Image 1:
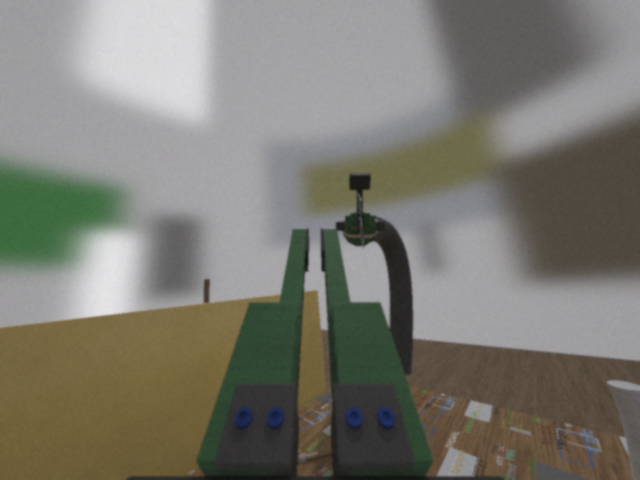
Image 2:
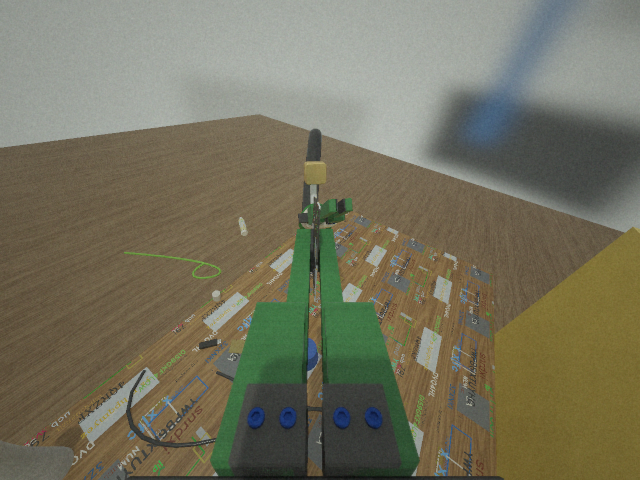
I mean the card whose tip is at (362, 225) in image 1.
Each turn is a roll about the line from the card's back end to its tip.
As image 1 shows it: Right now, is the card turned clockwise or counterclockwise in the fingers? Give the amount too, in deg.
counterclockwise, 3°
